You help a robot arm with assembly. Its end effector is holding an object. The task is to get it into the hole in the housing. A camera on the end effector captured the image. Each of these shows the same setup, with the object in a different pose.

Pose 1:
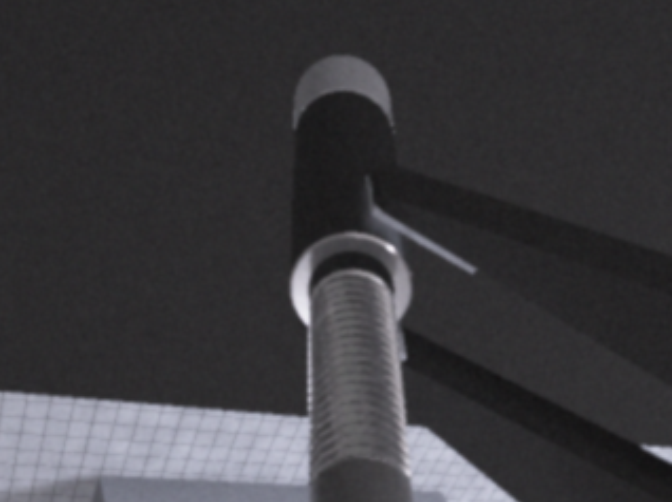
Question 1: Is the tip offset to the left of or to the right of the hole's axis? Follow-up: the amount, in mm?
0.0 mm
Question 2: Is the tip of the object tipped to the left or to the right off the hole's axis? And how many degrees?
0°
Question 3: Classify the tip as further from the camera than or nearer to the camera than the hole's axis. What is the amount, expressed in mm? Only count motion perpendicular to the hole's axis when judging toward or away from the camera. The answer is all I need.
0.0 mm
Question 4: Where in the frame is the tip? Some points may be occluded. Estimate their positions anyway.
(351, 306)

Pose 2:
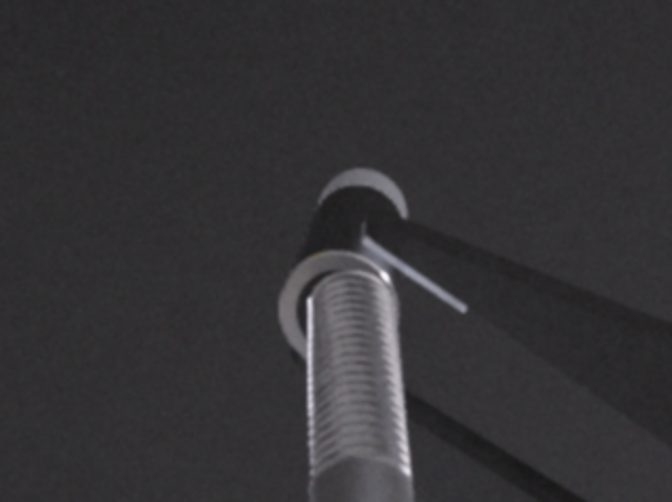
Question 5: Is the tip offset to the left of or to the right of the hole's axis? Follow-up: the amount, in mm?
Right, 2.1 mm
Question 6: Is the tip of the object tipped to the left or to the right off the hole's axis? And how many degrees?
Left, 8°
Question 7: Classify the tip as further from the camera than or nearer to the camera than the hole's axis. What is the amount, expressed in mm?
Nearer, 3.3 mm
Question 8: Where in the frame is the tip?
(351, 306)

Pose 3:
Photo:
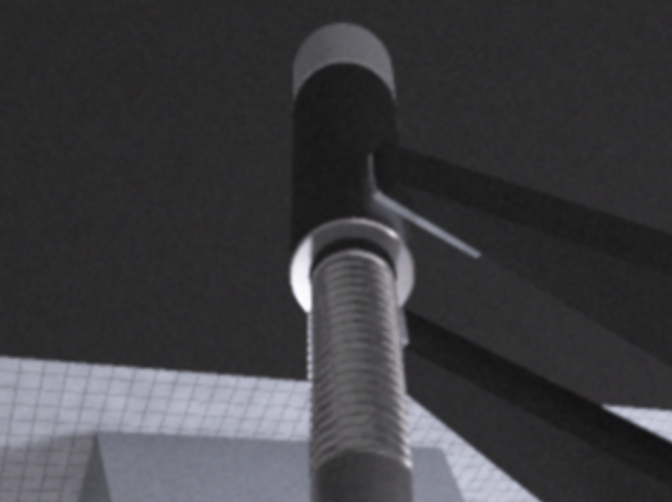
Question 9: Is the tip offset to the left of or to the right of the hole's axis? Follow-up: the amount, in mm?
0.0 mm
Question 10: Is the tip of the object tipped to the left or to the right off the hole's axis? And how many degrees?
0°
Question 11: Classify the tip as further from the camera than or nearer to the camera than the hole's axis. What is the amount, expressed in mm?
0.0 mm
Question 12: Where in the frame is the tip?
(353, 286)

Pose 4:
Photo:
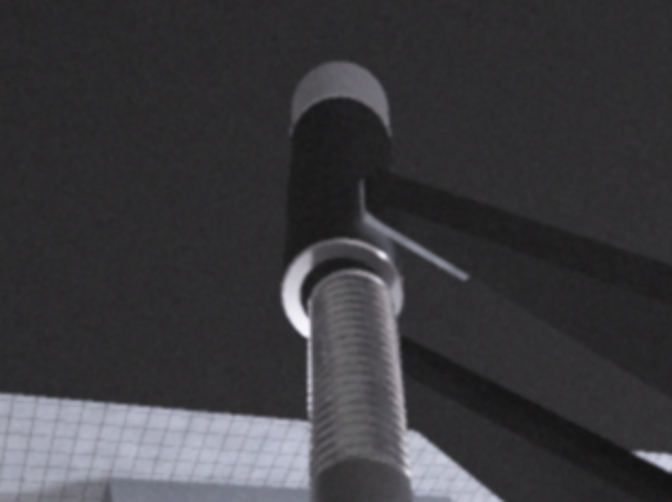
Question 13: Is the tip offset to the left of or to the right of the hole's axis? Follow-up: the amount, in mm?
Right, 1.7 mm
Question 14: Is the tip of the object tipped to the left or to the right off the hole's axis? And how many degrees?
Left, 1°
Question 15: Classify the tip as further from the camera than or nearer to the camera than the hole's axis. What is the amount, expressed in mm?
Nearer, 0.8 mm
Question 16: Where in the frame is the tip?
(351, 306)

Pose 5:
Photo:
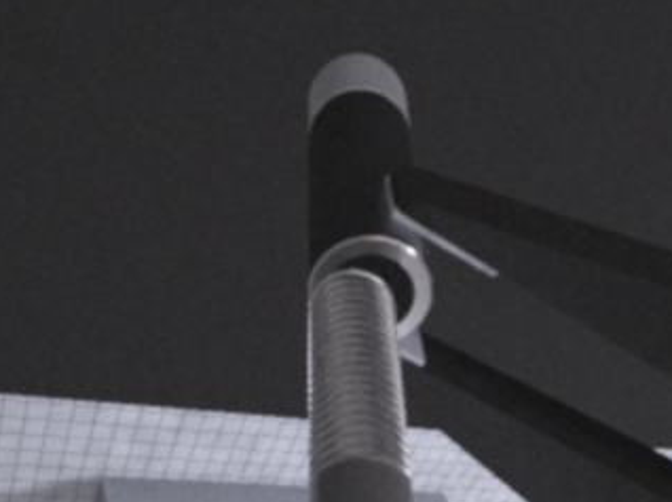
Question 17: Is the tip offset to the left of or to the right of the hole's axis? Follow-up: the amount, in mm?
Left, 3.5 mm
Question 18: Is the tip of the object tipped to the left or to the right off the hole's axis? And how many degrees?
0°
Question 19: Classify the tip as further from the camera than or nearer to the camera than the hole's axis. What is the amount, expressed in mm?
Further, 2.0 mm
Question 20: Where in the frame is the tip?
(351, 306)
